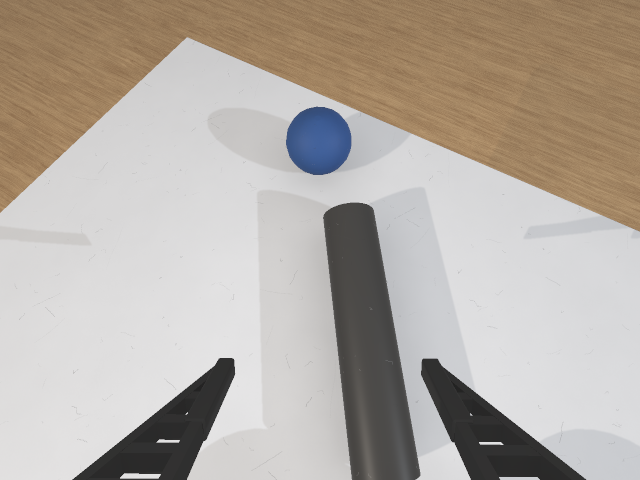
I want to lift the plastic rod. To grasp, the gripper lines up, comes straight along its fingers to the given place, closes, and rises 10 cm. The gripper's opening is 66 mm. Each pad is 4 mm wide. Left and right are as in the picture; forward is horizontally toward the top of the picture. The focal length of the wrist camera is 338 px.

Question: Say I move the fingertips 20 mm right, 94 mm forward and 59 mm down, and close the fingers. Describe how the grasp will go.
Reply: The fingers miss it, and close on air.
